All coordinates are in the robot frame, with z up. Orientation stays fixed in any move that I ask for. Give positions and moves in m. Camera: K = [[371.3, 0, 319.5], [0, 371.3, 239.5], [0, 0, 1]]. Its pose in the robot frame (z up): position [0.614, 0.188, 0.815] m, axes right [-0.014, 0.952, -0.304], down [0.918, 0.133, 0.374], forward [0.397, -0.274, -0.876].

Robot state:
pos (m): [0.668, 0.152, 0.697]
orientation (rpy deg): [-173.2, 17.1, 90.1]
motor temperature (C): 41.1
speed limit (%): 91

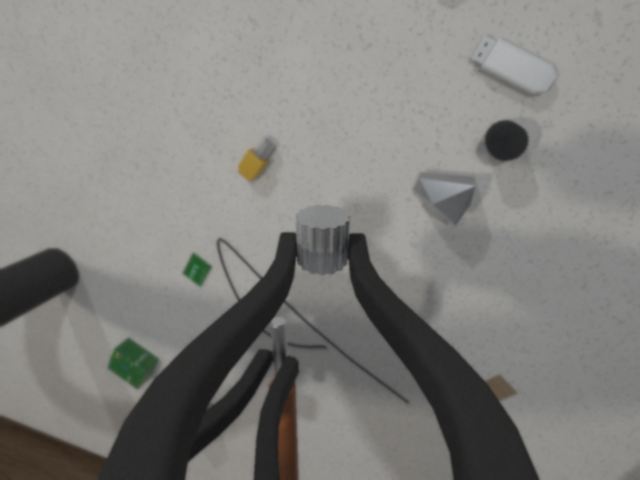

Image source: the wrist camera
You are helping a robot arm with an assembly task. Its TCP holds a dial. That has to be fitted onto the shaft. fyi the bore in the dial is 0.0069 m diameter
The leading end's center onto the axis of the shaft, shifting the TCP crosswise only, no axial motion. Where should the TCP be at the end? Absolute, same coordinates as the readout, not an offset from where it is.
[0.668, 0.135, 0.699]
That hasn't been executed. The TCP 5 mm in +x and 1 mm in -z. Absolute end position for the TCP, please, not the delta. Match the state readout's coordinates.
[0.673, 0.152, 0.696]
